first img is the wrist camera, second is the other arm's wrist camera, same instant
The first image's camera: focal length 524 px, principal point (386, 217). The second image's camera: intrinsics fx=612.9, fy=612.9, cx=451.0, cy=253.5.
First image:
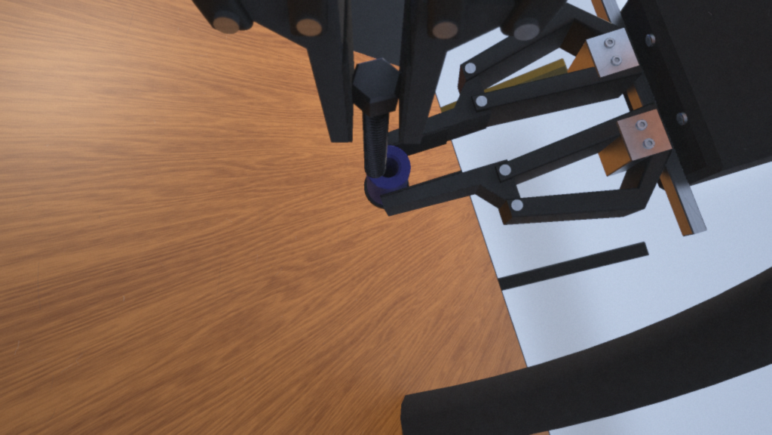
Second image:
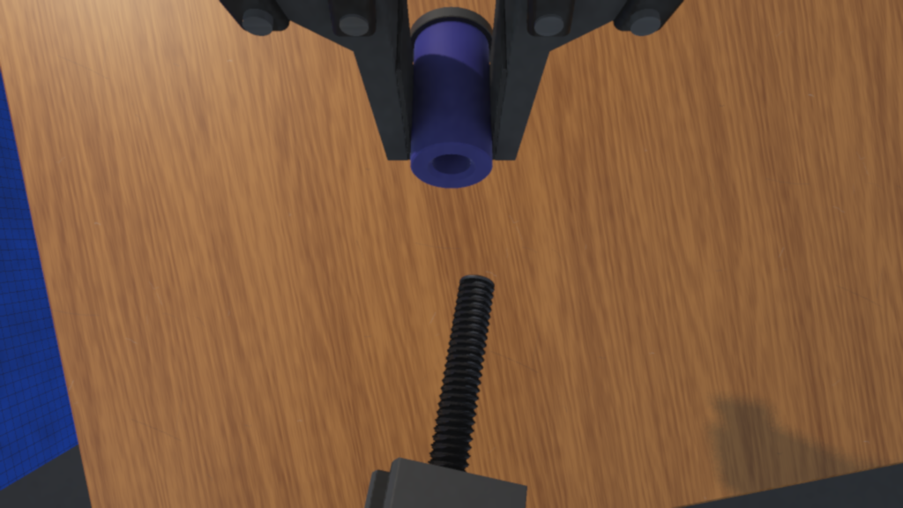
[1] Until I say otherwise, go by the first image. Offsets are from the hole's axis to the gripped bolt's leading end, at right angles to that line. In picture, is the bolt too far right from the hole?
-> No
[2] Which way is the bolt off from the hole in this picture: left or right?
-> left
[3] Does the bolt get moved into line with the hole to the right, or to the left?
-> right
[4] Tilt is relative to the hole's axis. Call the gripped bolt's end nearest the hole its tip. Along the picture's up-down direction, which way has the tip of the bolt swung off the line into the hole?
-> Downward
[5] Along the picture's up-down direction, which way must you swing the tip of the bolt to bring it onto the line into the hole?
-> Upward
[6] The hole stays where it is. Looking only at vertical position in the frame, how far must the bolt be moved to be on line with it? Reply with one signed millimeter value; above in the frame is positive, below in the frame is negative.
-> +7 mm
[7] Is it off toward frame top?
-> No
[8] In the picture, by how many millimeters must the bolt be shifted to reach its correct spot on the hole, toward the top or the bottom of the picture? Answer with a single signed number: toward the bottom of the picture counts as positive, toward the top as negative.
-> -7 mm
